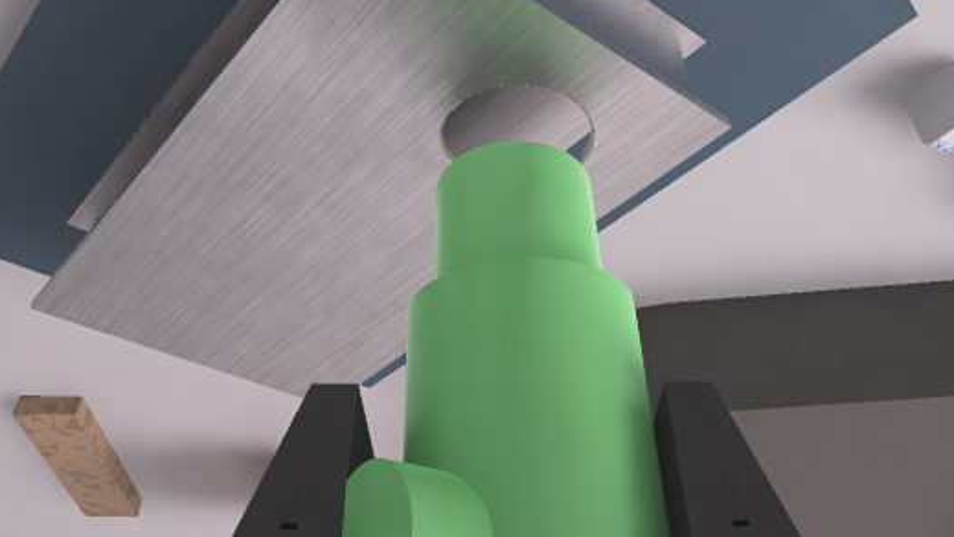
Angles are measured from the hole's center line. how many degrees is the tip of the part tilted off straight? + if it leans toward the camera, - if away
+6°

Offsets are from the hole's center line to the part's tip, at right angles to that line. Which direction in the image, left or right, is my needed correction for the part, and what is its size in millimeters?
Right, 1 mm

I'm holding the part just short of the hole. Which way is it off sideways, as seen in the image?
Left.

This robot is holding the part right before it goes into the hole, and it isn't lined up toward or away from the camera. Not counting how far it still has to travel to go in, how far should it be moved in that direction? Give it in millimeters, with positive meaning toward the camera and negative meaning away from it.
-1 mm
